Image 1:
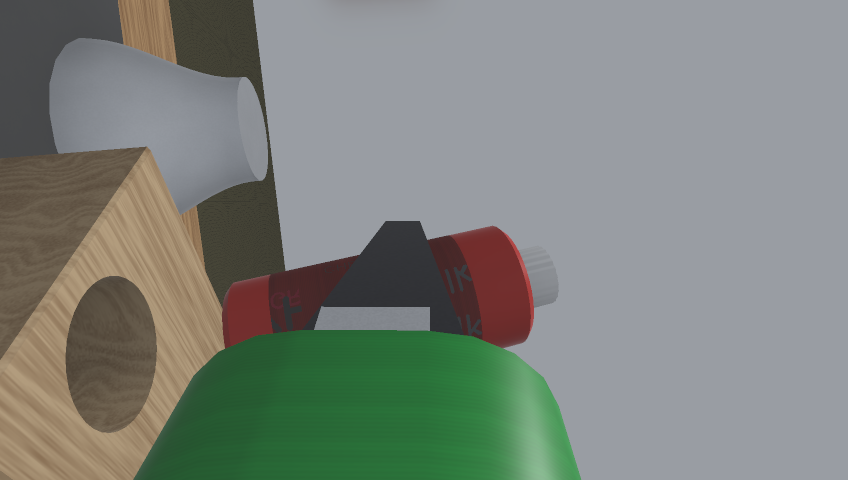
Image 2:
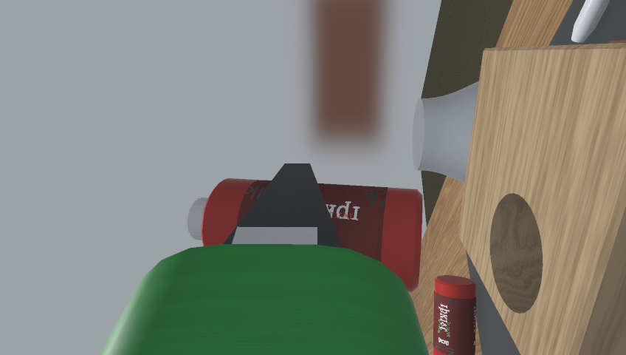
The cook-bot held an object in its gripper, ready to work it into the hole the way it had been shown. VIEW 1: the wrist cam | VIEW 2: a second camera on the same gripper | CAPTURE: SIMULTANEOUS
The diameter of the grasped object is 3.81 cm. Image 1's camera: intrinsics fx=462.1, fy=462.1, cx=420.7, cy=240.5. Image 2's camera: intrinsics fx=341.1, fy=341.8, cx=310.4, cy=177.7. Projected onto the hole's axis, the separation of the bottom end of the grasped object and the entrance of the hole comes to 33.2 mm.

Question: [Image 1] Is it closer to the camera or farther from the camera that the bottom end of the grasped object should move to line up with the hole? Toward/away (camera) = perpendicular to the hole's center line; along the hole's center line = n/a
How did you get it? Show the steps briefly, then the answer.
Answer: Image 1: leading end at (241,348), hole at (118,351)
Image 2: leading end at (419,240), hole at (511,251)
Let g be the gap along the axis, d the offset away from image 1's camera, and s the offset downward in image 1
s ≈ 2.9 mm
In image 1 it looks 29.8 mm out along the axis: 0.87 g + 0.49 d - 0.01 s = 29.8
In image 2 it looks -2.3 mm across the axis (down is positive): -0.99 d - 0.16 s = -2.3
Solving: g = 33.2 mm, d = 1.9 mm
Answer: closer
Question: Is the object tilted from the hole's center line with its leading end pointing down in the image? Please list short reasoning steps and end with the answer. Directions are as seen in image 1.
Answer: Leading end at (241,348)
50 mm back along its center line: (409,307)
If it were straight, that would be at (413,328)
The difference has a component of 21.8 px up in the image
At about 3.35 px/mm, that's 21.8 / 3.35 = 6.5 mm
Its back end leans asin(6.5 / 50) = 7° that way, so its leading end points down in the image
Answer: yes
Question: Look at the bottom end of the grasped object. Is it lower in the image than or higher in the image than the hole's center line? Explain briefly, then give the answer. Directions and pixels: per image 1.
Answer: Leading end at (241,348), hole at (118,351)
Gap along the axis ≈ 33.2 mm
Pushed straight in, it lands at (122,361)
Its miss has a component of 10.7 px down in the image
Scale that way ≈ 3.62 px/mm
Offset = 10.7 / 3.62 = 3.0 mm
Answer: lower
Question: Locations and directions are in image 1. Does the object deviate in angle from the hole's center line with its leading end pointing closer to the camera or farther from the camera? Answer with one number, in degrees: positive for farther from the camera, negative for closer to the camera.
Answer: -4
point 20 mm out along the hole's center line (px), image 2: (454,248)
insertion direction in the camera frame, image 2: [0.99, 0.03, -0.14]
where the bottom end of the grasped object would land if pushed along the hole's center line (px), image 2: (514,244)
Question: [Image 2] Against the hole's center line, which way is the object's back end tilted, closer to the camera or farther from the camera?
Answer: farther
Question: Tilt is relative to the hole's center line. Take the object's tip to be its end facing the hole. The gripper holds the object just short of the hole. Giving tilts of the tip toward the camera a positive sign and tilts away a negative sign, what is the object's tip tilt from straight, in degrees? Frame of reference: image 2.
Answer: +8°
